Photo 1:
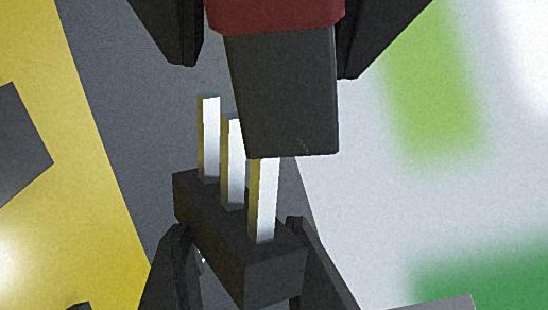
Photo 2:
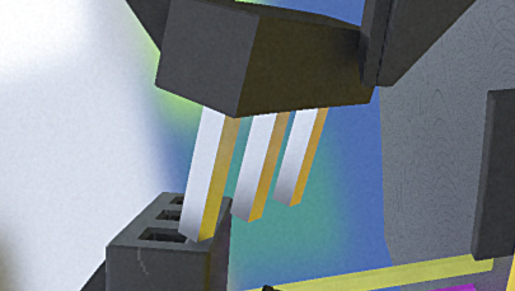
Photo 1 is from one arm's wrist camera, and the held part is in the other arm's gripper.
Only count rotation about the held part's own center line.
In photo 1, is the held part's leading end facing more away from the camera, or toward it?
toward
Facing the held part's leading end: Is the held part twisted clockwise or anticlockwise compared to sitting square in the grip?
anticlockwise
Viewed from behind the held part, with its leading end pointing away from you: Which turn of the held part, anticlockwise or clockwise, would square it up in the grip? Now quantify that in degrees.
anticlockwise, 33°
